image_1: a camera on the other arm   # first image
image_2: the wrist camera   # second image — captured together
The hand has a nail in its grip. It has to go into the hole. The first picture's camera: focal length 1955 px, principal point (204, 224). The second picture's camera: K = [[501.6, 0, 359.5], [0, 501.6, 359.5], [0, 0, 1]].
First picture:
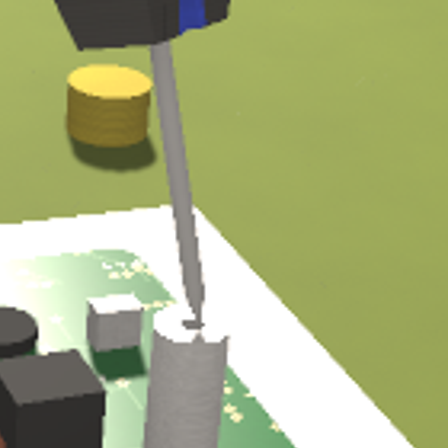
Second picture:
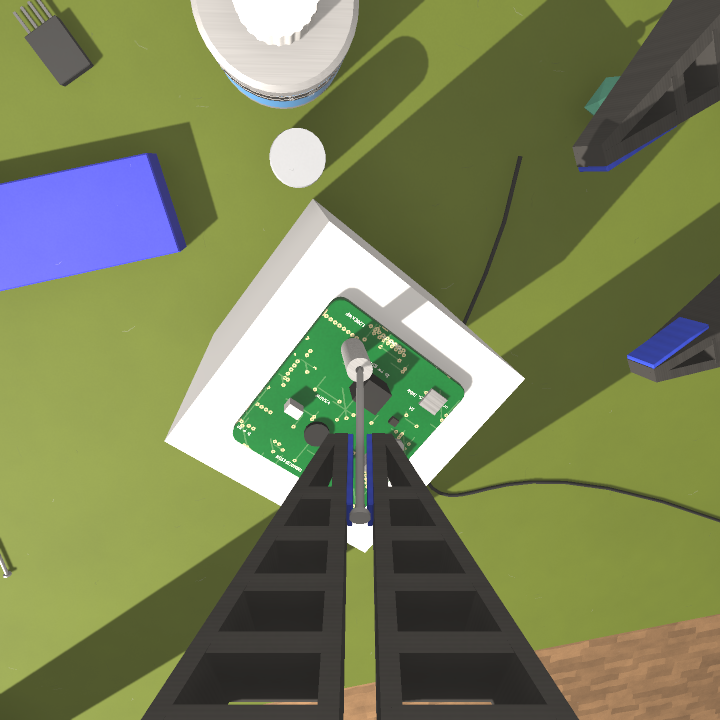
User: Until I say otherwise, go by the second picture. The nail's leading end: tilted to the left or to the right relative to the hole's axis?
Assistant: Right
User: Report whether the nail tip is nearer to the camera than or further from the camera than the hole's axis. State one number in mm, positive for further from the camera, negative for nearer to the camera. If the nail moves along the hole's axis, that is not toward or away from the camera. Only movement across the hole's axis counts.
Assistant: -0.7
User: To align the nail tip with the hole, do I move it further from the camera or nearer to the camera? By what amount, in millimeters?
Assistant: Further, 0.7 mm
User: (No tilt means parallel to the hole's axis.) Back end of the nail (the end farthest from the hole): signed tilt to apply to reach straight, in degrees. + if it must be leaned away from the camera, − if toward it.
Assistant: -15°
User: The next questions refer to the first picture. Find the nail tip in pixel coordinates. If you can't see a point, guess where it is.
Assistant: (199, 324)
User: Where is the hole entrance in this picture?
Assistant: (192, 323)
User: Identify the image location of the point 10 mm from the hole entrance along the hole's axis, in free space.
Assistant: (202, 223)
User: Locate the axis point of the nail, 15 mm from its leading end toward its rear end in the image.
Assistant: (175, 159)
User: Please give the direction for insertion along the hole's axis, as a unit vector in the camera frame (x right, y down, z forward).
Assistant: [-0.09, 0.89, 0.45]
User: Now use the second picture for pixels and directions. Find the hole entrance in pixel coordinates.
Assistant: (359, 370)
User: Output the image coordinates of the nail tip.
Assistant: (359, 367)
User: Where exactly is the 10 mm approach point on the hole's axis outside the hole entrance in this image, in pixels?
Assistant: (365, 385)
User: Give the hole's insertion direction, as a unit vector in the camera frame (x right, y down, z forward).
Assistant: [-0.13, -0.36, 0.93]
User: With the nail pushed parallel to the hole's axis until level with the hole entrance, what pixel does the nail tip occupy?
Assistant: (359, 367)
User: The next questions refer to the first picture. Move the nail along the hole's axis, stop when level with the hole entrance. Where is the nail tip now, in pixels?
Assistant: (198, 326)
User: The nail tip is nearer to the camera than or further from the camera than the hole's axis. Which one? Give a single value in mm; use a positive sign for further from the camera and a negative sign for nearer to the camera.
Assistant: -0.3
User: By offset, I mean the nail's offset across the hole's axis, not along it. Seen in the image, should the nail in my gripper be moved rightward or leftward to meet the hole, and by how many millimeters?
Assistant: Leftward, 0.6 mm
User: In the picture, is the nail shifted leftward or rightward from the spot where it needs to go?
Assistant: It's shifted rightward.
